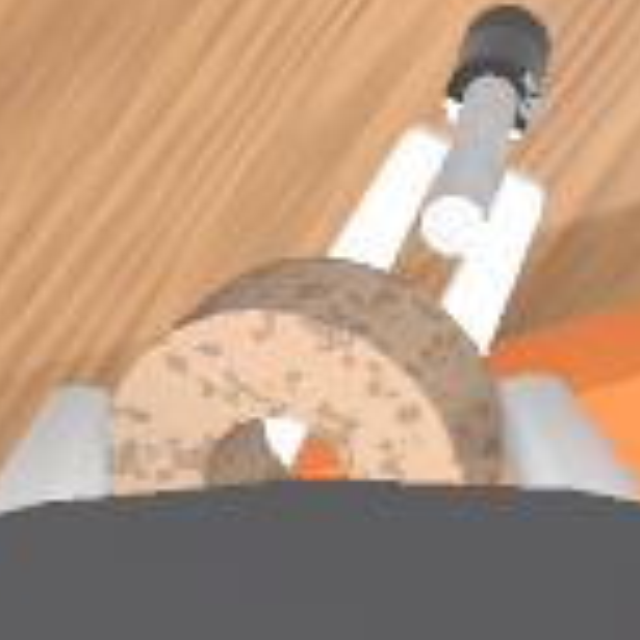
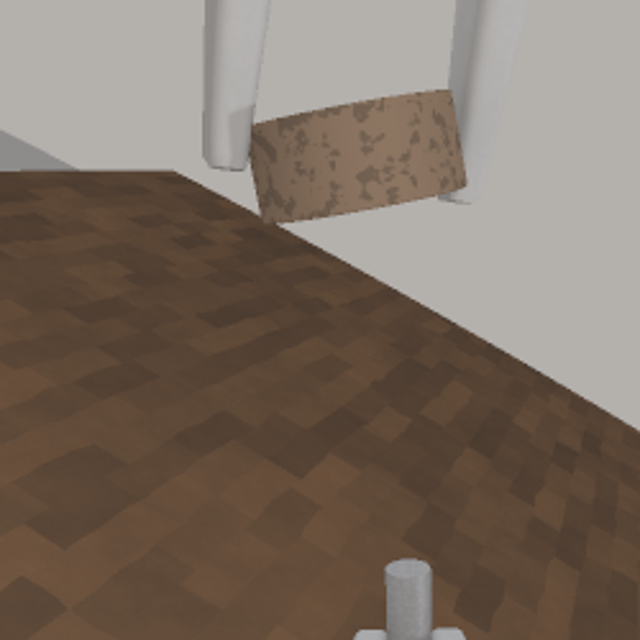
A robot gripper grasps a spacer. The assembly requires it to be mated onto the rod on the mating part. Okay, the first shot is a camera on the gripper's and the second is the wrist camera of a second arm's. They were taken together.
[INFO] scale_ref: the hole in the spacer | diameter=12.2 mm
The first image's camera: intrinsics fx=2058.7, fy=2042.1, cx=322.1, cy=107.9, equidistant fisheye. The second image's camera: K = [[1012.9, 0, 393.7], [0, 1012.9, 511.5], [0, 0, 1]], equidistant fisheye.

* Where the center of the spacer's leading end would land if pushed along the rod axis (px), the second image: (375, 565)
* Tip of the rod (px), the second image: (408, 568)
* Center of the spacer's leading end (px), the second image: (364, 203)

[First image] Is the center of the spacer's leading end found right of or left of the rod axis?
Left

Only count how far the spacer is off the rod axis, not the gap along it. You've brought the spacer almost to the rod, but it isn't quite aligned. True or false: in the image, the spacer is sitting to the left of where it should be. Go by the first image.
True

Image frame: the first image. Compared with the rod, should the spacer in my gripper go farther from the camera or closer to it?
It should go farther from the camera.

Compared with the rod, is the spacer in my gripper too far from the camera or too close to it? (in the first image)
It's too close to the camera.
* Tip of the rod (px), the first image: (453, 226)
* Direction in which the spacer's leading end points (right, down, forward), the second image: [0.18, 0.92, 0.36]
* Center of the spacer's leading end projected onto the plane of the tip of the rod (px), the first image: (416, 195)
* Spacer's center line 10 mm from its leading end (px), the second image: (352, 134)
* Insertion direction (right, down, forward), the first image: [0.16, -0.30, 0.94]
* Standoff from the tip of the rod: 56.0 mm
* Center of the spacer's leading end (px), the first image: (333, 423)
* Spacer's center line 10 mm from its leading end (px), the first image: (294, 469)
